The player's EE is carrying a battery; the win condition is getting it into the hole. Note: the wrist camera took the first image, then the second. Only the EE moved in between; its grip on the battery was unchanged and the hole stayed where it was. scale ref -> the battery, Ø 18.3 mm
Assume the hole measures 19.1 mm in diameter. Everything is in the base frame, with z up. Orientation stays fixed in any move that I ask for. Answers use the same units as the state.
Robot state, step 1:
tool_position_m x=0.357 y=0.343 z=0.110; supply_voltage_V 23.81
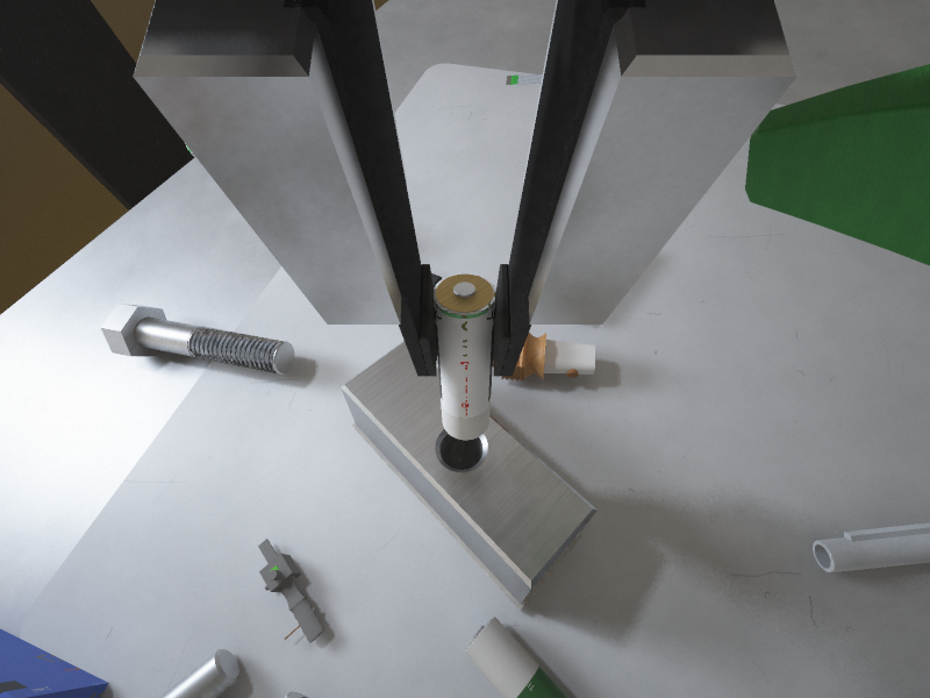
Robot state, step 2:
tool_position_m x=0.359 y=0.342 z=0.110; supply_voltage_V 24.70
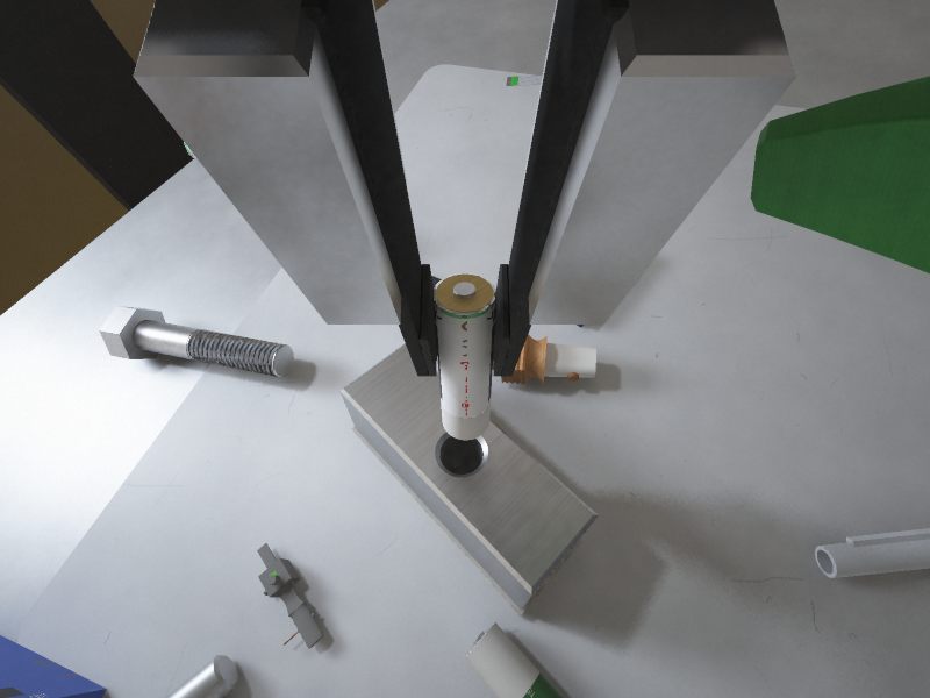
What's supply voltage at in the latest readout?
24.70 V

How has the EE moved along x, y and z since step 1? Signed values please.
x=0.002 y=-0.001 z=0.000

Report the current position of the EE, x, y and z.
x=0.359 y=0.342 z=0.110

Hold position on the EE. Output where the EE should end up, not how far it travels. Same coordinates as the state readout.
x=0.359 y=0.342 z=0.110
